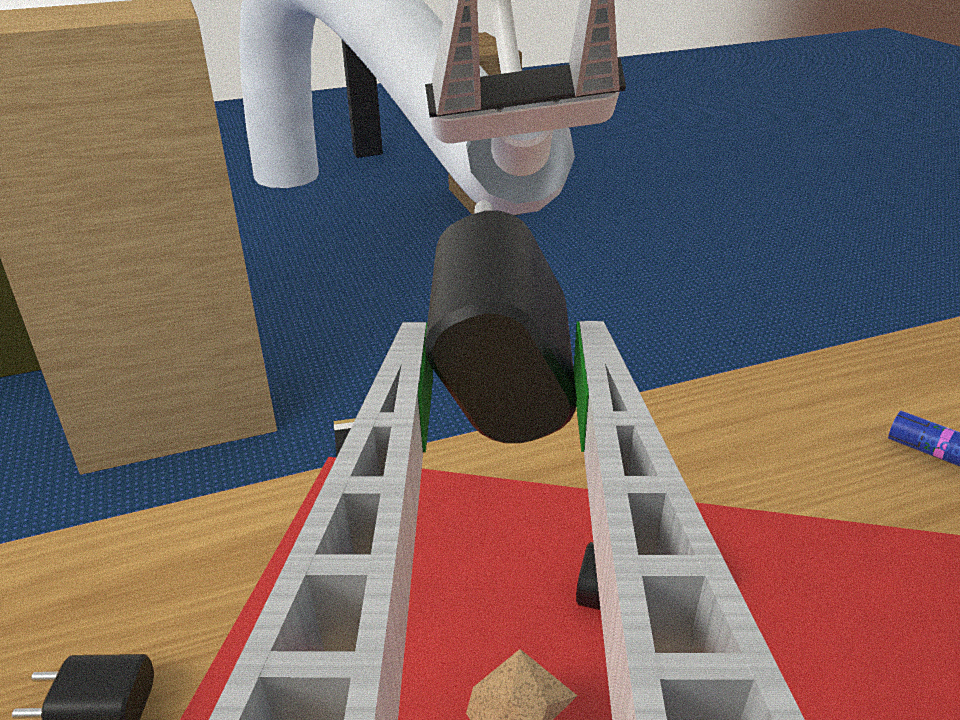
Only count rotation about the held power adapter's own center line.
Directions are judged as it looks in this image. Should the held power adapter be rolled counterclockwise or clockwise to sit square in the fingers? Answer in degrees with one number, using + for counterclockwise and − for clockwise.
-26
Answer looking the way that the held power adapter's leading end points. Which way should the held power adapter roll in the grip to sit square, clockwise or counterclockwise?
Clockwise
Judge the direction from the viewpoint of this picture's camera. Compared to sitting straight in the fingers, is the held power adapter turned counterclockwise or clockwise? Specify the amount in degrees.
Counterclockwise, 26°
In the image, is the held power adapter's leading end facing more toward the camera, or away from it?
Away
